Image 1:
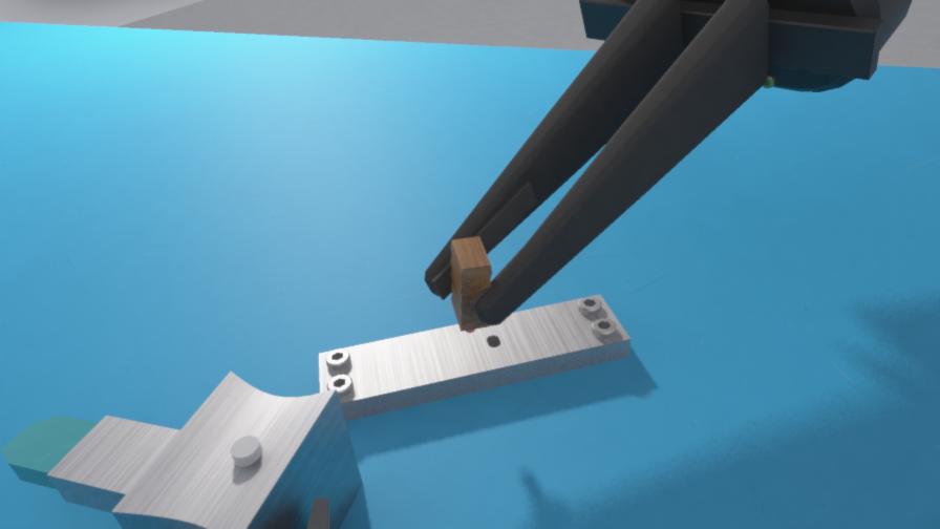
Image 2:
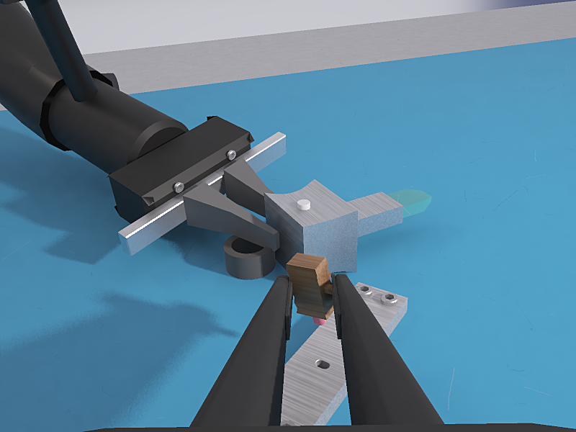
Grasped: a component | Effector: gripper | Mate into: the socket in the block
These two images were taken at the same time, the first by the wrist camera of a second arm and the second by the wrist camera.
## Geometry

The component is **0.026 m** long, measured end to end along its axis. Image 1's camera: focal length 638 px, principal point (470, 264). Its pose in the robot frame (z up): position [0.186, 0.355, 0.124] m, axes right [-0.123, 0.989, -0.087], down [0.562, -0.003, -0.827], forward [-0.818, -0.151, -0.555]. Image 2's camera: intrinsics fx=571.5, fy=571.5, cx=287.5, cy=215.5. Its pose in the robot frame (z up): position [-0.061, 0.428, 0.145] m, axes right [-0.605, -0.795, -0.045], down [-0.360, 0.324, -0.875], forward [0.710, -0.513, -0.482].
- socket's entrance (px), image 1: (493, 341)
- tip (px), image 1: (469, 327)
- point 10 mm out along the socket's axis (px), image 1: (491, 313)
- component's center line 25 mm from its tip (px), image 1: (470, 254)
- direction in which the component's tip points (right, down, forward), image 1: [-0.02, 0.76, 0.65]
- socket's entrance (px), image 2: (322, 364)
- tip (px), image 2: (319, 322)
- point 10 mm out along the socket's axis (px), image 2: (322, 341)
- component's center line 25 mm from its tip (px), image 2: (306, 262)
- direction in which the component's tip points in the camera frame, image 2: [0.20, 0.86, 0.46]
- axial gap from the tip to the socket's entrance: 11 mm
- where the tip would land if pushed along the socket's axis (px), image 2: (320, 346)
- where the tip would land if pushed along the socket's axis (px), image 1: (472, 358)
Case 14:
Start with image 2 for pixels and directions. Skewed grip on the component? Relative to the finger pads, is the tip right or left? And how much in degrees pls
right, 9 degrees
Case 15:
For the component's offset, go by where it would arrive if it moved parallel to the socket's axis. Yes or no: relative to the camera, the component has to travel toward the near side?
Yes
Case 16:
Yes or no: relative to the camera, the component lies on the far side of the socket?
Yes
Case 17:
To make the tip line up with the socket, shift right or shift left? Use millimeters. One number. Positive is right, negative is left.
1
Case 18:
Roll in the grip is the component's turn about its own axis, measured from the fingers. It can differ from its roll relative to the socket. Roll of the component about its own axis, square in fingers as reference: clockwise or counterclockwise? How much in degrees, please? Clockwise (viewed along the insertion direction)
clockwise, 31 degrees
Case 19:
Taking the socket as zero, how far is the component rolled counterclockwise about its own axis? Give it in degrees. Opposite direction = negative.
1
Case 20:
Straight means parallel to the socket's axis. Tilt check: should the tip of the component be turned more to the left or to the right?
left
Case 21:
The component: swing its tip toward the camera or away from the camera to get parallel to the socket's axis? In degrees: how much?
0 degrees
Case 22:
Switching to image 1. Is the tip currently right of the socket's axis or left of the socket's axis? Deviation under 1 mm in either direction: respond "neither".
left
